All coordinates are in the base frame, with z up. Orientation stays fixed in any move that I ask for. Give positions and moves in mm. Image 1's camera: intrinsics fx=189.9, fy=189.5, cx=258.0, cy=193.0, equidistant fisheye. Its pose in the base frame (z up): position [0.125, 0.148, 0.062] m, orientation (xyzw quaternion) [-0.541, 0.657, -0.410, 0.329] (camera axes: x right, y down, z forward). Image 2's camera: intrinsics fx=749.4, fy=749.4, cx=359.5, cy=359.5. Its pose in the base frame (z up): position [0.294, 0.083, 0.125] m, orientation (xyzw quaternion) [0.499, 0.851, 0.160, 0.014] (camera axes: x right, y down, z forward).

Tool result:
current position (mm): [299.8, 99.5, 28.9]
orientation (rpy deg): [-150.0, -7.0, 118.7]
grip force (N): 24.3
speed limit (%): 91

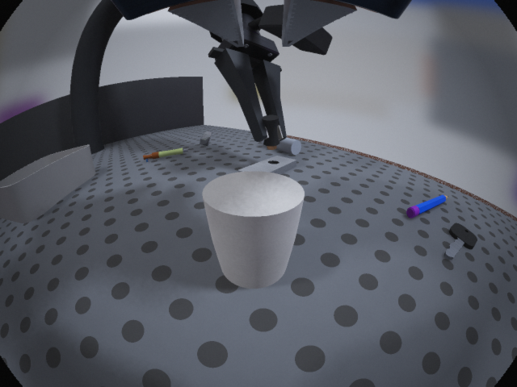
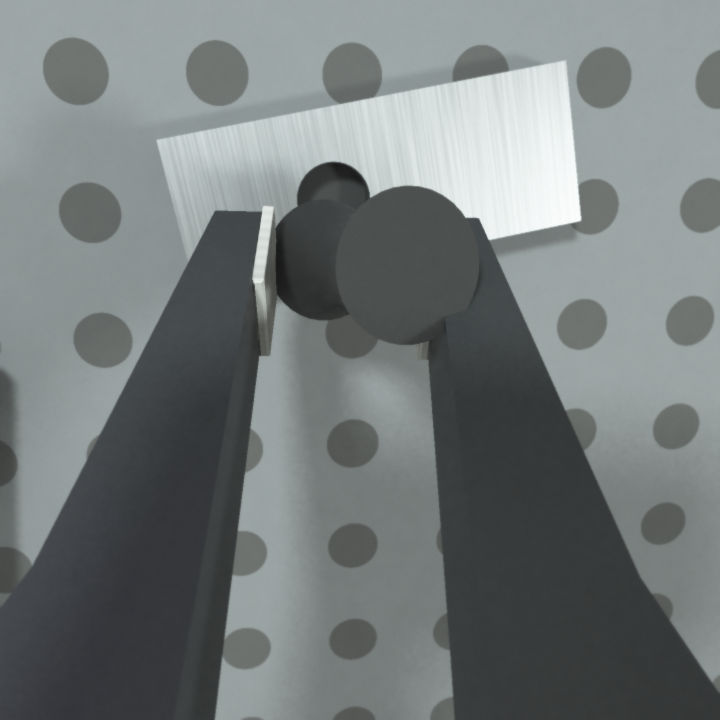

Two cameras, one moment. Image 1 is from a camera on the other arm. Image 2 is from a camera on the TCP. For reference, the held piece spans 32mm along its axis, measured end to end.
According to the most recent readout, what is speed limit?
91%
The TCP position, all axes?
[299.8, 99.5, 28.9]
